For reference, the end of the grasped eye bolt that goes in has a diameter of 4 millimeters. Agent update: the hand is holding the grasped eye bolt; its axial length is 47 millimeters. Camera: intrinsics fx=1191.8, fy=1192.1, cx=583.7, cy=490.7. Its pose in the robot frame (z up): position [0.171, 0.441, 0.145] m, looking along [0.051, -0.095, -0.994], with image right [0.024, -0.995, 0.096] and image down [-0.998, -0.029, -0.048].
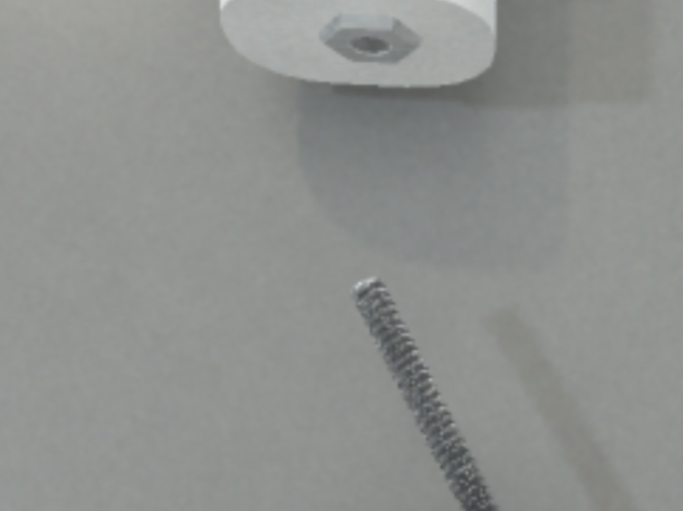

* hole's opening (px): [370, 46]
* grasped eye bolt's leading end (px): [365, 285]
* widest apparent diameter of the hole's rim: 40 px
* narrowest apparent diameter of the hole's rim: 16 px
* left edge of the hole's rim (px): [350, 44]
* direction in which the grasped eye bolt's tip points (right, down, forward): [-0.46, -0.88, 0.09]
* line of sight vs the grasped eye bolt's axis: 71°
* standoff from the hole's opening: 2.54 cm
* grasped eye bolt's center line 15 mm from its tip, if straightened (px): [361, 424]
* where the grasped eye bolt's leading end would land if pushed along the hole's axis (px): [371, 53]

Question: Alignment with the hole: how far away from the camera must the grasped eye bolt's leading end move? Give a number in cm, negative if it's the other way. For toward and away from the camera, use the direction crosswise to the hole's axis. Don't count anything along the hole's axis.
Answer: -0.17

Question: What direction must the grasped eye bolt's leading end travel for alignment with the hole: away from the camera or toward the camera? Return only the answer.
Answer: toward

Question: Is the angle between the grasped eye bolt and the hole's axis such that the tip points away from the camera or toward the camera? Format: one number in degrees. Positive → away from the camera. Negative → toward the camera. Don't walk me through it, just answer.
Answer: 9

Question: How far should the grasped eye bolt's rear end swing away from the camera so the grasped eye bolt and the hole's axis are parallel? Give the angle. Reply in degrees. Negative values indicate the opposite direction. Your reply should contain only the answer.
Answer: 9

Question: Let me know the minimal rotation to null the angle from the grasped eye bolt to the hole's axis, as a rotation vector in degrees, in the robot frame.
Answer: [0, -6, -28]

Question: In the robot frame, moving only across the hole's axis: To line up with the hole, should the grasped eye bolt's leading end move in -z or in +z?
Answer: +z

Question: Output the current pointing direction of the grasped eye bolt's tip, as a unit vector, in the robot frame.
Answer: [0.88, 0.47, -0.10]

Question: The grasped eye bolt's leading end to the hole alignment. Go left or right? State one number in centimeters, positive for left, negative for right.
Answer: 0.02

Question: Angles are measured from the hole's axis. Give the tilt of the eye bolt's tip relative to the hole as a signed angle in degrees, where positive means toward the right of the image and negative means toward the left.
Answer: -27°
